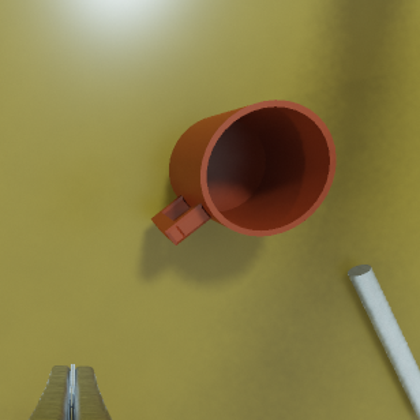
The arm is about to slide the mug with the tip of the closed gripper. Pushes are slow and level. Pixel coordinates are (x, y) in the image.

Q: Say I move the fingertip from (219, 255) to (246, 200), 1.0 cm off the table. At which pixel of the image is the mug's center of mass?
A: (228, 174)

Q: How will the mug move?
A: It slides, and turns counterclockwise by about 20° (seen from above).
